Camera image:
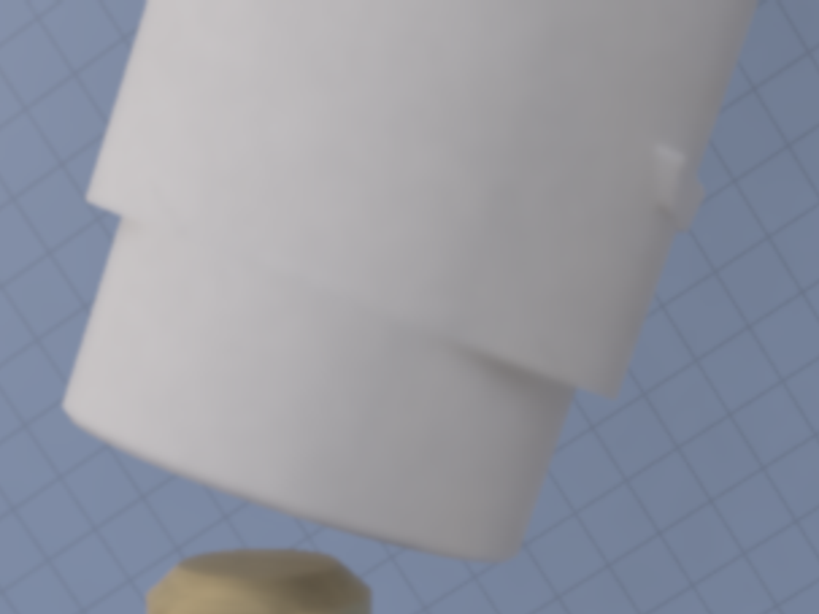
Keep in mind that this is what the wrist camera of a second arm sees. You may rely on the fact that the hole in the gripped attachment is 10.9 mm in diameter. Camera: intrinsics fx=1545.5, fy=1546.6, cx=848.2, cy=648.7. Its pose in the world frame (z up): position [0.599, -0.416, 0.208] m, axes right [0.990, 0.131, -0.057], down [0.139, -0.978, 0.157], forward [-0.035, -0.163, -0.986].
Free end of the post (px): [260, 562]
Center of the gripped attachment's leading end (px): [300, 485]
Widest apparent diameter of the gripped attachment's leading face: 476 px
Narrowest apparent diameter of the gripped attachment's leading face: 57 px
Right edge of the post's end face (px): [339, 561]
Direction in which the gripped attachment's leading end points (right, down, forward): [-0.35, 0.93, 0.11]
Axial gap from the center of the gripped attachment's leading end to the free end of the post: 3.8 mm
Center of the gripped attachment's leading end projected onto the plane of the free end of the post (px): [303, 562]

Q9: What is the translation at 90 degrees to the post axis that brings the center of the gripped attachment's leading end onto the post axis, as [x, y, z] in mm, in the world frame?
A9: [-1.9, -0.2, 0.6]

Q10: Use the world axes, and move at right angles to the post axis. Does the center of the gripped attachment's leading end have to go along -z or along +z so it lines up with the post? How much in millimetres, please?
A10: 0.6 mm +z

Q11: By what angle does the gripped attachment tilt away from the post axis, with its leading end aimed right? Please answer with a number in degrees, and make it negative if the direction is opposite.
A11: -19

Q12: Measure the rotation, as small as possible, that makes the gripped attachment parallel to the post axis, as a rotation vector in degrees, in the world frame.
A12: [8, -1, 17]

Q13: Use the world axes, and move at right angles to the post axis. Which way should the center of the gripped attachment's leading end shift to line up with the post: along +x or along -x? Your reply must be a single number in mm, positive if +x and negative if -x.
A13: -1.9

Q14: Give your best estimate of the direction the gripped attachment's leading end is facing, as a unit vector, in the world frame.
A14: [-0.22, -0.97, 0.06]
